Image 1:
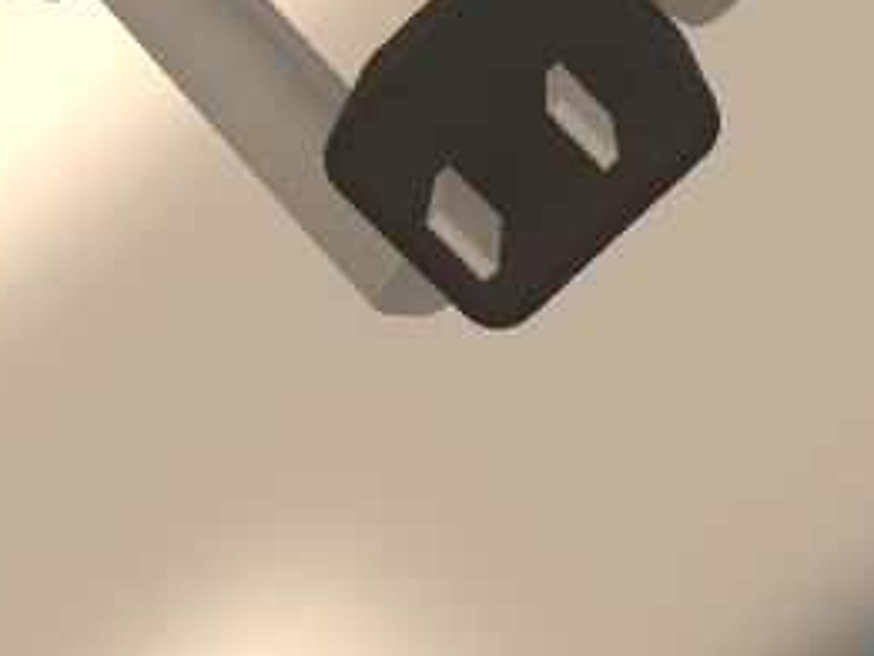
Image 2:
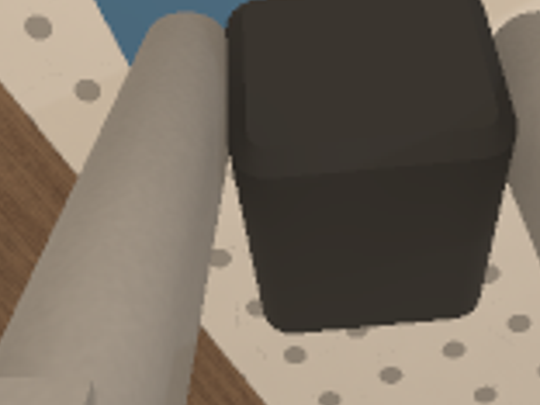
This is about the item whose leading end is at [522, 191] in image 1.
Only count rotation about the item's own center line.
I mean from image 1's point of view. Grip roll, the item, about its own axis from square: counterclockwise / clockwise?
Clockwise
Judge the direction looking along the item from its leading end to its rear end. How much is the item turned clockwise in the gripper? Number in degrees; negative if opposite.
4.4
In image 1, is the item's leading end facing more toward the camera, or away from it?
Toward
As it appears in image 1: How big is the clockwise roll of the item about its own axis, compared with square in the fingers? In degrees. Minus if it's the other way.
4.4
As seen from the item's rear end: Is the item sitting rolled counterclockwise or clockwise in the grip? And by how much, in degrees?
4.4 deg counterclockwise
